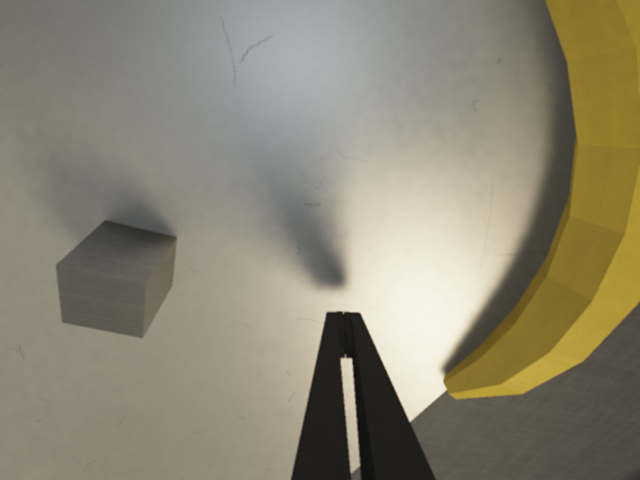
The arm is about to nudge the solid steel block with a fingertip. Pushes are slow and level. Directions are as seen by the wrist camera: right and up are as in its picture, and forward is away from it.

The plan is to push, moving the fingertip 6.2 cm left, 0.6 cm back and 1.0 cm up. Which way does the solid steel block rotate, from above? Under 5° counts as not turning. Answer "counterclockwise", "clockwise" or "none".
clockwise

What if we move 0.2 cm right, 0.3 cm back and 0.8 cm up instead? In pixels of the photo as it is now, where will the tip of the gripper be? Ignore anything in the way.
(349, 295)
